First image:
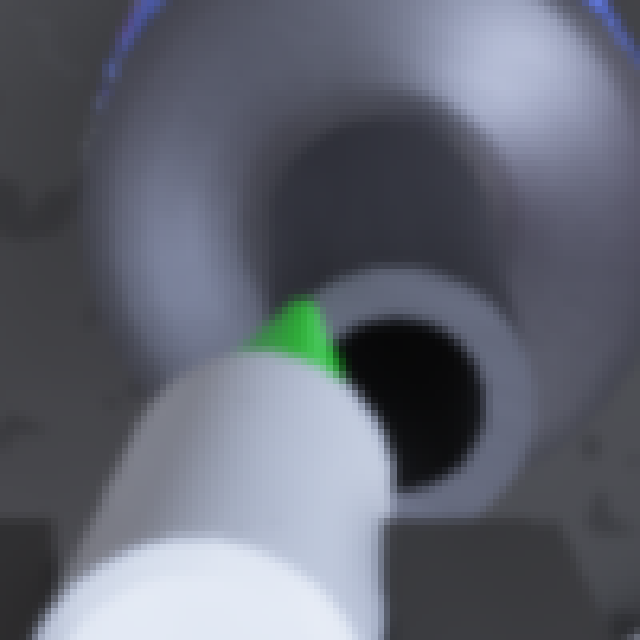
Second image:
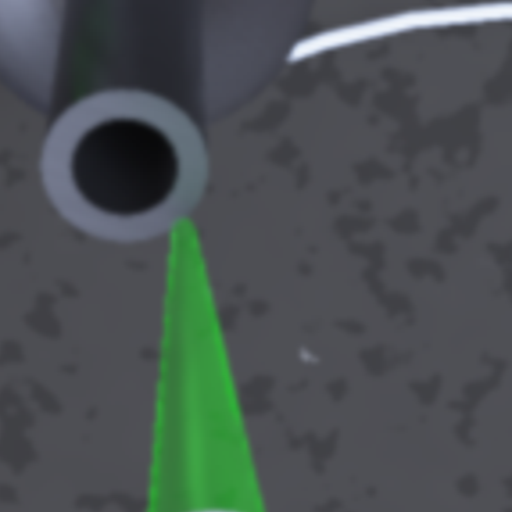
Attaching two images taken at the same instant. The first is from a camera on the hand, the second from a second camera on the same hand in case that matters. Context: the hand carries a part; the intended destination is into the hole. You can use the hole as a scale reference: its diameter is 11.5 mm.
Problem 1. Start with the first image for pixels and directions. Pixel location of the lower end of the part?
[301, 317]

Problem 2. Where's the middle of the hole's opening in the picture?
[397, 404]

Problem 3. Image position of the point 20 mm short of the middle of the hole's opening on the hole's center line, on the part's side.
[405, 491]

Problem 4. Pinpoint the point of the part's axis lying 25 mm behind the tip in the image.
[284, 382]

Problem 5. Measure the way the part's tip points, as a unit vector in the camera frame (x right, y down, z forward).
[0.06, 0.04, 1.00]

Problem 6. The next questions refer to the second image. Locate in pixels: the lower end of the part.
[183, 227]

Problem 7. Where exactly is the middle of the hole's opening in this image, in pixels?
[124, 167]

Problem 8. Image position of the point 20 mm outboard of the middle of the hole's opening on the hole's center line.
[120, 254]

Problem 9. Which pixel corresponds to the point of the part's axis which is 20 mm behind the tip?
[191, 333]

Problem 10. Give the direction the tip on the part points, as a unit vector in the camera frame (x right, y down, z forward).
[-0.06, -0.54, 0.84]

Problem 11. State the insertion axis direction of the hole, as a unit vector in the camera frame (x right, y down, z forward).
[-0.03, -0.47, 0.88]

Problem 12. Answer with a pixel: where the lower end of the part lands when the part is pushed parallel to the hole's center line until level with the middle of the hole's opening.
[183, 218]

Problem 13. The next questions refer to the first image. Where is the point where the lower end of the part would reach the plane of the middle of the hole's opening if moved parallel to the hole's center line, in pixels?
[301, 309]

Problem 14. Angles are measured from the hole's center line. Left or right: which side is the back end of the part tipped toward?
Left

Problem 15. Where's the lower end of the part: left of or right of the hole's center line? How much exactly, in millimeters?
6 mm left

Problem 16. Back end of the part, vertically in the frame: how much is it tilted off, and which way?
5°, up

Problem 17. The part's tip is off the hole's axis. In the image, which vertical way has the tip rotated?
Down

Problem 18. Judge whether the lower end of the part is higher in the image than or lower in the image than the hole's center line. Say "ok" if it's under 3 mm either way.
higher

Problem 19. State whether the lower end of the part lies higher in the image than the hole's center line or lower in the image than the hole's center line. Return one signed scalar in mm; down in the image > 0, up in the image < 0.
-6
